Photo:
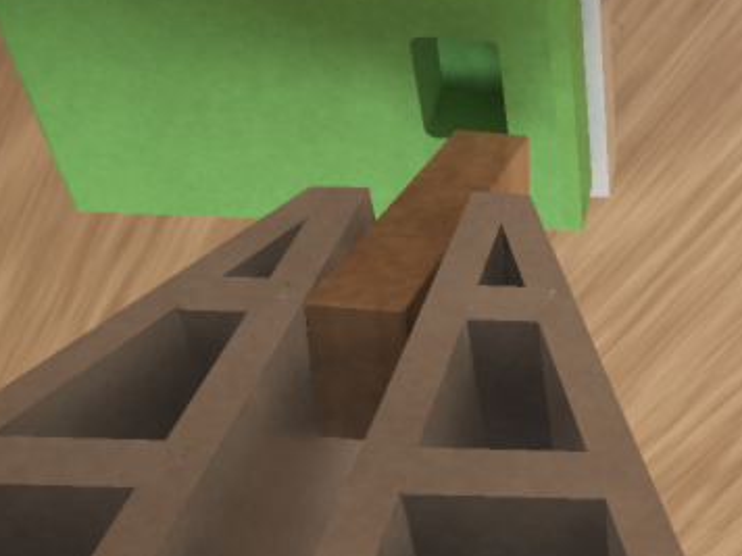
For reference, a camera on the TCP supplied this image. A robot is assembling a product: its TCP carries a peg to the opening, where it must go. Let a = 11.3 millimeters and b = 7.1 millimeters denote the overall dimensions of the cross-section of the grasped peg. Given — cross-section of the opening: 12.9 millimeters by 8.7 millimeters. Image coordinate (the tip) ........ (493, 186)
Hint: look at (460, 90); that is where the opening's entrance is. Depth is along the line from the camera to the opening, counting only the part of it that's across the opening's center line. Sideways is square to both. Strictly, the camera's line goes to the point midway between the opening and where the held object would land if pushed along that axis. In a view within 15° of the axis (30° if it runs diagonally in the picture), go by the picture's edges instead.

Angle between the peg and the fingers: 18 degrees
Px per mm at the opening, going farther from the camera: 7.6
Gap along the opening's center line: 11.3 mm
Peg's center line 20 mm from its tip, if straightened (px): (444, 349)
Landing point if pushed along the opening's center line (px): (515, 113)
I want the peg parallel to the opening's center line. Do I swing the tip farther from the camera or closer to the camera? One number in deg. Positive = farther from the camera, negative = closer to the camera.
-15
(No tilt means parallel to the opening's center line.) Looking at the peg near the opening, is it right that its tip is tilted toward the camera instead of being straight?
No
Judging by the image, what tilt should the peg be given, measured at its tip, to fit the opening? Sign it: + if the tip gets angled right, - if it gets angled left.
-10°
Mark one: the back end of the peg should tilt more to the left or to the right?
right
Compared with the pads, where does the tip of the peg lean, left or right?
Right
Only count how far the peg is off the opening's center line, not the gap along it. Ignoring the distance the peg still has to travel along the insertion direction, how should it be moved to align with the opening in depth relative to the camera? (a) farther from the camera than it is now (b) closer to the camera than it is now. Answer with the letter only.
b
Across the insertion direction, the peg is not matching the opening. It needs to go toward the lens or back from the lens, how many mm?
Toward the lens, 0.7 mm.
